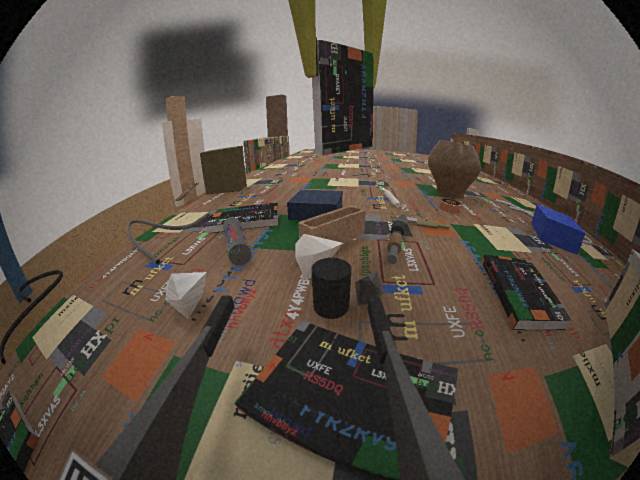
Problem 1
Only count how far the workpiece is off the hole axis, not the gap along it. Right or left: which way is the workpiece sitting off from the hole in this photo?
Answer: right
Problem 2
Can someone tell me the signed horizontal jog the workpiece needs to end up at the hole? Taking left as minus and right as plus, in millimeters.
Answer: -9.7 mm
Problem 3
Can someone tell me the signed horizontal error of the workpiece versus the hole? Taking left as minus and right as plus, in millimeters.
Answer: +9.7 mm
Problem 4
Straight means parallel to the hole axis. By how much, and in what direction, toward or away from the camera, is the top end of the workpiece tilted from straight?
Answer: 5° toward the camera
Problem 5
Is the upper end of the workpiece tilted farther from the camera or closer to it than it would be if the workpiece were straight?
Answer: closer
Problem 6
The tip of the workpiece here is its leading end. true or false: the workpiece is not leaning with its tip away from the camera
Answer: false
